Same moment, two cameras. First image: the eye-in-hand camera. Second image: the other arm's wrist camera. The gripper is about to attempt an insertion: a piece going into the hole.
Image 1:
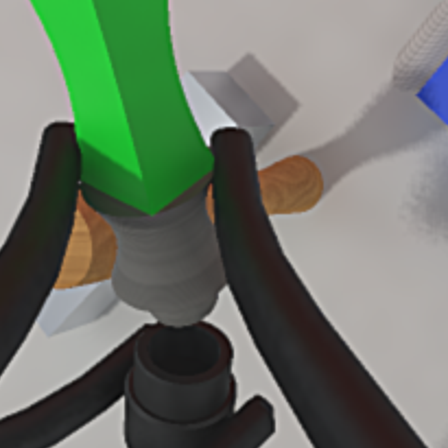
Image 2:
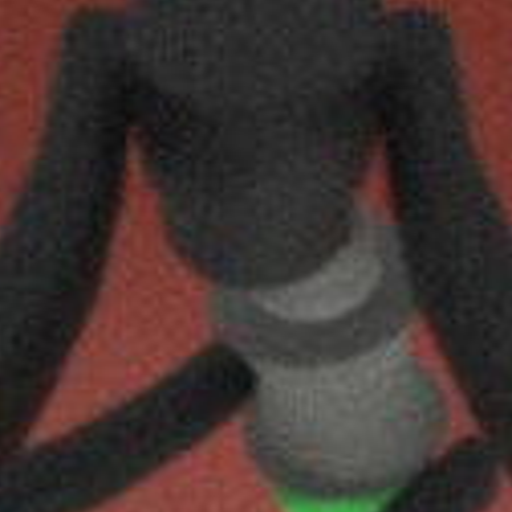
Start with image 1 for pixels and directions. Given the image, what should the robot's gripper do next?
Swing the piece's back end 14° right, pivoting on its tip. Shift the piece 0.1 cm right and 0.6 cm towards the camera. Then push it straight in.
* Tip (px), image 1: [184, 302]
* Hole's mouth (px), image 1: [184, 349]
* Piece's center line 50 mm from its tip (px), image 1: [110, 37]
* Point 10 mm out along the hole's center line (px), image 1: [187, 307]
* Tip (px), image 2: [303, 221]
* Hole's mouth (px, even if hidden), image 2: [255, 214]
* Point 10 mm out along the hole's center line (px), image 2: [255, 283]
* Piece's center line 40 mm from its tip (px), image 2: [361, 497]
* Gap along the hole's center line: 0.6 cm
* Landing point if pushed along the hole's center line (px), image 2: [304, 180]
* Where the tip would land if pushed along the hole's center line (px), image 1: [182, 325]
